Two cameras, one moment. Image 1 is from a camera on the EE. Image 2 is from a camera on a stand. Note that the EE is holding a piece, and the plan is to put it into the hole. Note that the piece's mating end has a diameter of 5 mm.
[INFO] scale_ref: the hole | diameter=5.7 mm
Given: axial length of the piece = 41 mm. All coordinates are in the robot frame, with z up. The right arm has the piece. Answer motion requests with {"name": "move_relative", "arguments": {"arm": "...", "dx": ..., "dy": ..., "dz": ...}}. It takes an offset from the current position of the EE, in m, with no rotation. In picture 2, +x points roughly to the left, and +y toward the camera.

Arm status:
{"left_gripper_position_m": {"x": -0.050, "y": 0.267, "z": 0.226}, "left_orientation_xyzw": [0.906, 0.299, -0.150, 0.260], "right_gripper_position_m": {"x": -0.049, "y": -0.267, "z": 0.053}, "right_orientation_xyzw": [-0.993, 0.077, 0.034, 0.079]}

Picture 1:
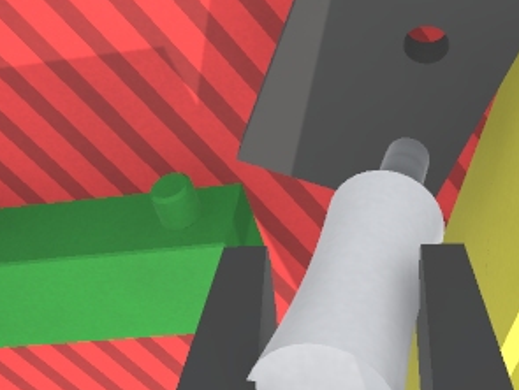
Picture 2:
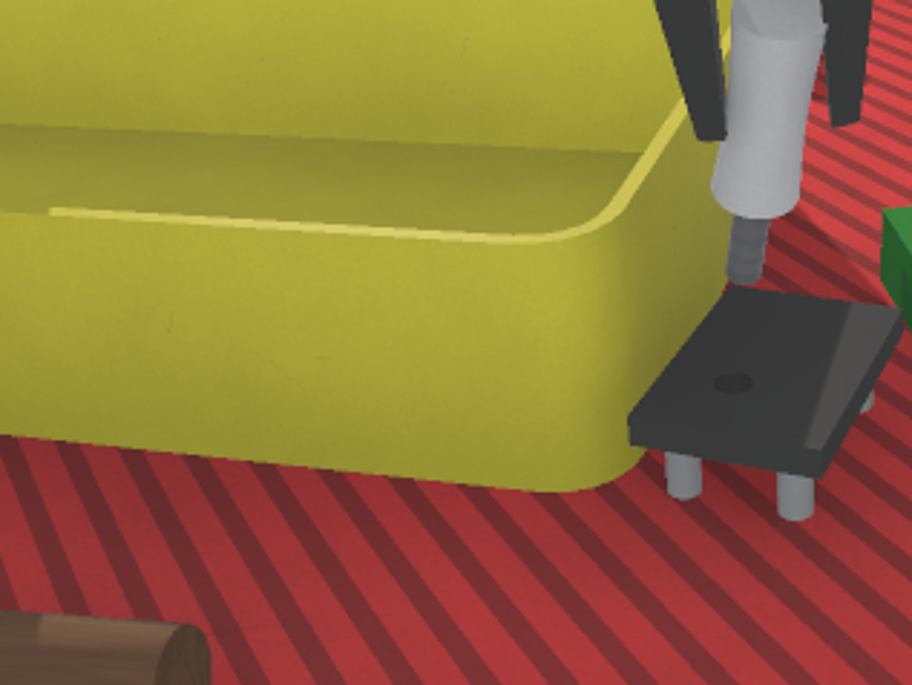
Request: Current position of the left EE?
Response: {"x": -0.050, "y": 0.267, "z": 0.226}
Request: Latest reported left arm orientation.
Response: [0.906, 0.299, -0.150, 0.260]
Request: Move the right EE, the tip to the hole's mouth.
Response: {"name": "move_relative", "arguments": {"arm": "right", "dx": 0.003, "dy": 0.005, "dz": -0.014}}
